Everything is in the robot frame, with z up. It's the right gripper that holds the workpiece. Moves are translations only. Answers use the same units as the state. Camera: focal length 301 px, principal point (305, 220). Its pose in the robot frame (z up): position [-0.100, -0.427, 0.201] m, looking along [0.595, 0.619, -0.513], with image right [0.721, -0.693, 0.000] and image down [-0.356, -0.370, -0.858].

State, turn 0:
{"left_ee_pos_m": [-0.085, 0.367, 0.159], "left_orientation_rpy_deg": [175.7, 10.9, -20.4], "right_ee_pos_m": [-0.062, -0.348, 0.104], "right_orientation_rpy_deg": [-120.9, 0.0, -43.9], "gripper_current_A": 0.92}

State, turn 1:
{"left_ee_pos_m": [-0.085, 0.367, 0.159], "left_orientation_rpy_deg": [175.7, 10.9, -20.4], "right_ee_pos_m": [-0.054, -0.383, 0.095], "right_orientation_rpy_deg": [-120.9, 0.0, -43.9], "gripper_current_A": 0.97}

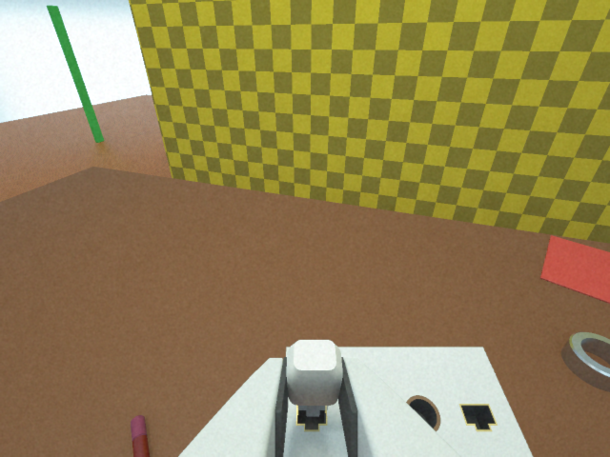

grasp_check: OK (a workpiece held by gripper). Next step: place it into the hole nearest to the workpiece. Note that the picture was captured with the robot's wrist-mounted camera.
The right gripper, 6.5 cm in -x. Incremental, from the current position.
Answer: [-0.065, 0.000, 0.000]
